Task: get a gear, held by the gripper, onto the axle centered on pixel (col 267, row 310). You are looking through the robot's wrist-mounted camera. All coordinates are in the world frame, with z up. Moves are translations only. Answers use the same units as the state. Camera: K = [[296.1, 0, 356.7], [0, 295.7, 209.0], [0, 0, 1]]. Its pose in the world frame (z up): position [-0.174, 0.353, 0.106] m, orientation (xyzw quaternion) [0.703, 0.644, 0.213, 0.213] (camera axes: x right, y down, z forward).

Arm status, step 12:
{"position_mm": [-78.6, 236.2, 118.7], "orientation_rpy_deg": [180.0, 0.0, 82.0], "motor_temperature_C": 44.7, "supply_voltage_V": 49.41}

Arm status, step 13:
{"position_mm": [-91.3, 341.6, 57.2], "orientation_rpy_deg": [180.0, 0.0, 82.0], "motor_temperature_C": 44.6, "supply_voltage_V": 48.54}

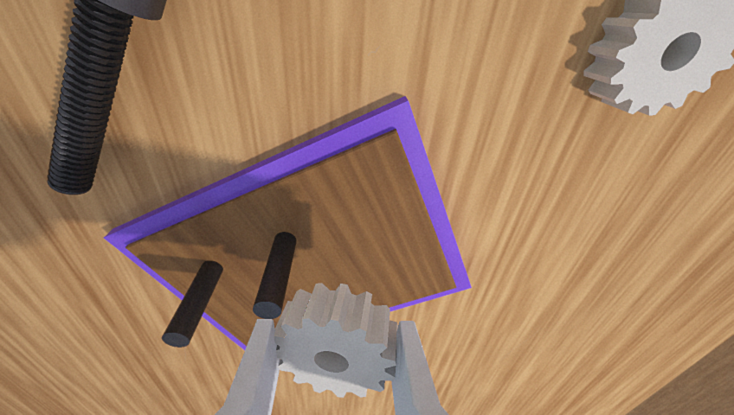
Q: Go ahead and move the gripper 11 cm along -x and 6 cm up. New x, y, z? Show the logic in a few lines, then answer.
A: Now at [-91.3, 341.6, 57.2]
Move by [-110.0, 0.0, 60.0]
x: -91.3 - 110.0 = -201.3
y: 341.6 + 0.0 = 341.6
z: 57.2 + 60.0 = 117.2
Answer: [-201.3, 341.6, 117.2]
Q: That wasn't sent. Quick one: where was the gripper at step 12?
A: [-78.6, 236.2, 118.7]
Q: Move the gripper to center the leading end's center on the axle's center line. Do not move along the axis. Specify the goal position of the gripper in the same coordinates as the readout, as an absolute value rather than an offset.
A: [-94.0, 317.5, 57.2]
